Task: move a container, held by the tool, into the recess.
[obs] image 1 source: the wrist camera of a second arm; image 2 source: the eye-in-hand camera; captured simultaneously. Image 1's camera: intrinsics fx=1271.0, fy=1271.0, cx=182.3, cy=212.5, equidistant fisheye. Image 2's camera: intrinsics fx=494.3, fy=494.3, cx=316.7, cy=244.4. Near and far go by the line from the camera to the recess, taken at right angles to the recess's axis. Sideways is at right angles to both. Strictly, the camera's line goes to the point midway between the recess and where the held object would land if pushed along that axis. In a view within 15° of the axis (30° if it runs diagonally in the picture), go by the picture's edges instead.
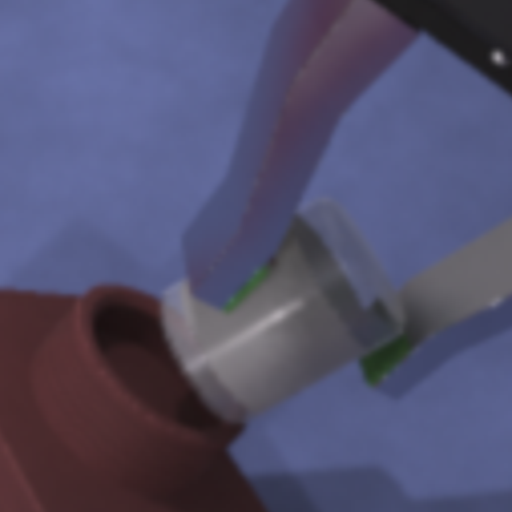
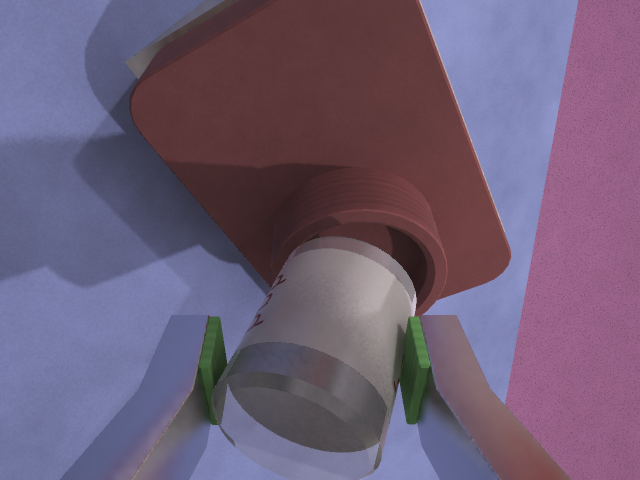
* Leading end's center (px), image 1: (200, 360)
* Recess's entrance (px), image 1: (166, 360)
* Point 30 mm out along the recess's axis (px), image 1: (240, 278)
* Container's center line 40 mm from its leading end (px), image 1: (340, 277)
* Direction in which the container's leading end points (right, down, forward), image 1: [-0.82, 0.51, 0.25]
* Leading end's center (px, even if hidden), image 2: (349, 287)
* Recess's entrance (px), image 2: (358, 281)
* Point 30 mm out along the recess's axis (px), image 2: (367, 365)
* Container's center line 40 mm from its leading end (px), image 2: (302, 408)
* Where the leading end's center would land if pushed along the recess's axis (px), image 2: (347, 267)
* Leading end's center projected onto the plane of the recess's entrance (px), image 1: (180, 381)
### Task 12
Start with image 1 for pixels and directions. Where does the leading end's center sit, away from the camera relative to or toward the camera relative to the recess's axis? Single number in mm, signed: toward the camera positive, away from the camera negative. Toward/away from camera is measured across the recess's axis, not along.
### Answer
3.1
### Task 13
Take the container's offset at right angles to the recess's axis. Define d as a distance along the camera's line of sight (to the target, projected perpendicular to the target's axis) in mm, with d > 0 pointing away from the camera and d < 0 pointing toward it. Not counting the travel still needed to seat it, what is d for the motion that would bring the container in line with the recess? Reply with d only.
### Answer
3.1
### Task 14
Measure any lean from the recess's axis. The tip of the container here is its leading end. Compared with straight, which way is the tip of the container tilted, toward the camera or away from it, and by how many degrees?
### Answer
Toward the camera, 9°
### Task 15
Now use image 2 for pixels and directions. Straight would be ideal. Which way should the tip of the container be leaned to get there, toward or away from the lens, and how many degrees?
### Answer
Toward the lens, 4°
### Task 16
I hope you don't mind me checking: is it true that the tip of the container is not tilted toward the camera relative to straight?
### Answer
Yes
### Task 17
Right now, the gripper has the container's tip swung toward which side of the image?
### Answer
Right
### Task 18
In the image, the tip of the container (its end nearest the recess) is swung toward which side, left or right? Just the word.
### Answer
right
